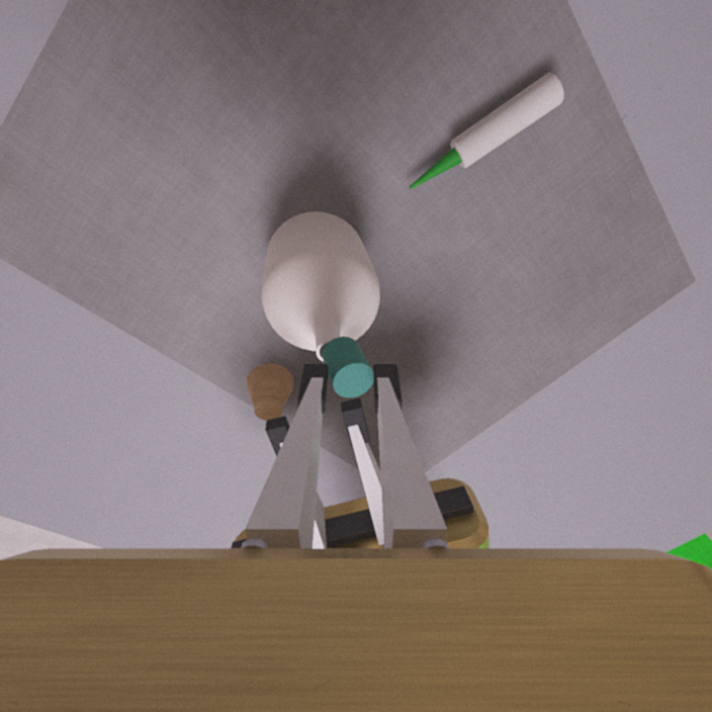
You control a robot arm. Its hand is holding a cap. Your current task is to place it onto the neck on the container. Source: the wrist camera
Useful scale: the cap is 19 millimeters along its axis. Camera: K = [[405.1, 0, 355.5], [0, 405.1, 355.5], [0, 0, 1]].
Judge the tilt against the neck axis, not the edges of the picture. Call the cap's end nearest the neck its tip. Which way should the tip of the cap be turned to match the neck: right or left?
Right
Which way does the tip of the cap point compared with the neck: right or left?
Left
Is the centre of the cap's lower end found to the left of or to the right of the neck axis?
Right
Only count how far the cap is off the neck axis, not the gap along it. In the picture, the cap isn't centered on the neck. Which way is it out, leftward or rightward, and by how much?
Rightward, 4 mm
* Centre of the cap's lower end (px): (340, 352)
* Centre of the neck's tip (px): (329, 351)
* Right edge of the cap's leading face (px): (359, 348)
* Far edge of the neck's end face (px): (331, 362)
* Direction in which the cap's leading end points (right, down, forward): [-0.28, -0.54, 0.79]
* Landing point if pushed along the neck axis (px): (340, 350)
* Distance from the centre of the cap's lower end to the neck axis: 4 mm
